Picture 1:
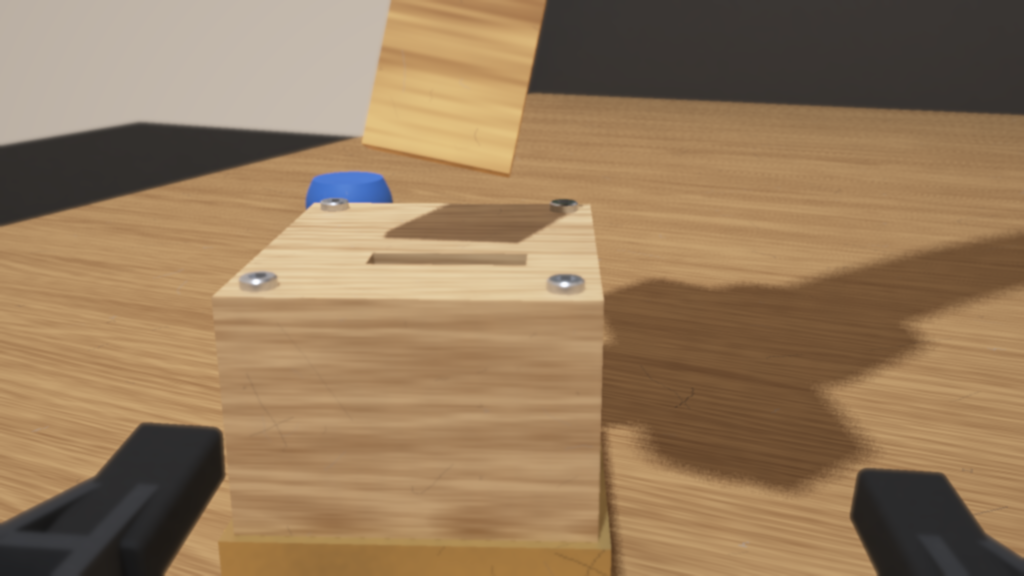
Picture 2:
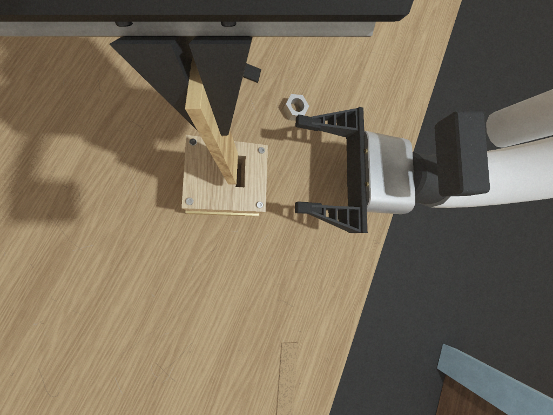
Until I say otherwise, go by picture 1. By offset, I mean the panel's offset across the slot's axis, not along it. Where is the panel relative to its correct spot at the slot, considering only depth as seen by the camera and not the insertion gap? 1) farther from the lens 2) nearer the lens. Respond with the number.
1
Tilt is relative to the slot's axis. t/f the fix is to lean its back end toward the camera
true
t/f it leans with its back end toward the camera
false
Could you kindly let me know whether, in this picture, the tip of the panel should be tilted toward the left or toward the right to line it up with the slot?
The tip should be tilted toward the right.
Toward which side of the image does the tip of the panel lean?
Left
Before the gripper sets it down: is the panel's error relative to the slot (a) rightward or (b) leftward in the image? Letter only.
b
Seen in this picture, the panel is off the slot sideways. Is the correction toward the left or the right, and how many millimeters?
Toward the right, 1.4 mm
